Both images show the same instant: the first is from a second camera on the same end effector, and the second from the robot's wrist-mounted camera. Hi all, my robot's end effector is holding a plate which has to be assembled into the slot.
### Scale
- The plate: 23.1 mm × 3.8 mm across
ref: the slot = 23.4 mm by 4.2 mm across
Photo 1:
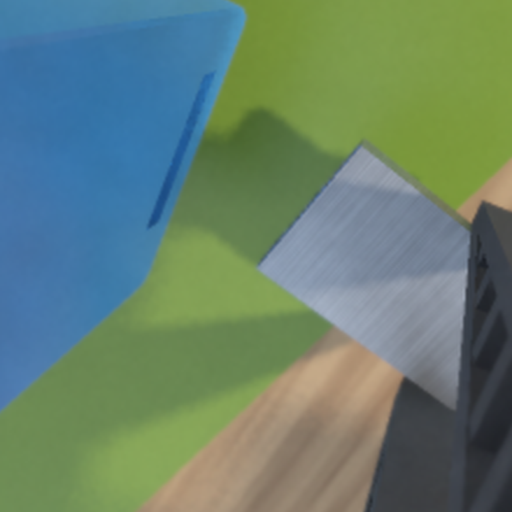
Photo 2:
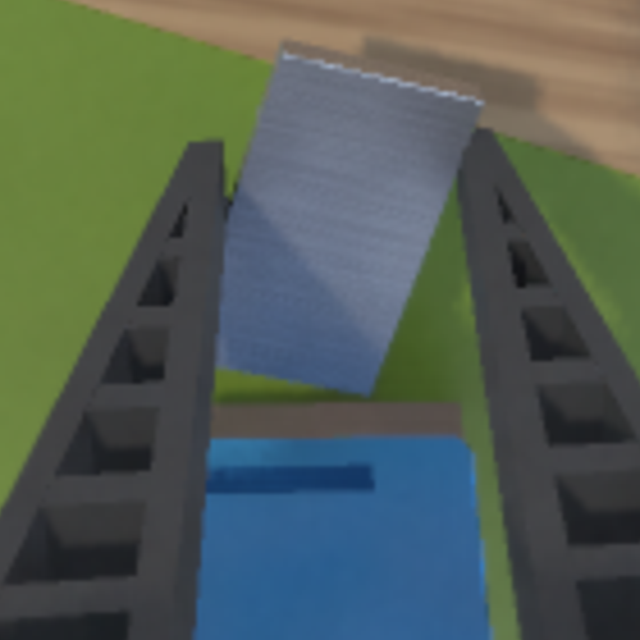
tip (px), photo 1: (309, 202)
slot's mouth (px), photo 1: (180, 152)
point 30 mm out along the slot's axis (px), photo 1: (385, 244)
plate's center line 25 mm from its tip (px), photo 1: (448, 308)
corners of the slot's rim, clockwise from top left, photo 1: (204, 75), (216, 70), (158, 221), (145, 231)
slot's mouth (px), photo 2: (281, 479)
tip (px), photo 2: (276, 368)
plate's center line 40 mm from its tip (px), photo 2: (375, 93)
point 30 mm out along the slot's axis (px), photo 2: (281, 301)
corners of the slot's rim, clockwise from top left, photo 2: (188, 467), (373, 464), (374, 491), (186, 494)
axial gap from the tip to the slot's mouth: 18.2 mm
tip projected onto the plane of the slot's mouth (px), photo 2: (276, 473)
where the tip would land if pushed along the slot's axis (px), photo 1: (184, 146)
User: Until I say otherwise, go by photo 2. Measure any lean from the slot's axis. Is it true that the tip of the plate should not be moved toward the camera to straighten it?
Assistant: Yes
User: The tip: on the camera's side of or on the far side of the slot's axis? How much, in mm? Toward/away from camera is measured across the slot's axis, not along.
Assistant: far side, 1.0 mm
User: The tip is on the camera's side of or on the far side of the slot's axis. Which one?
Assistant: far side
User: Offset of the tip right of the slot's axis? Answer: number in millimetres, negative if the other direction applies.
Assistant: -0.5
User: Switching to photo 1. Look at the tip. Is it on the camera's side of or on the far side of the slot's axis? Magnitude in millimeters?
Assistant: far side, 0.7 mm
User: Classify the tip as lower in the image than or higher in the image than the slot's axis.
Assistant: higher
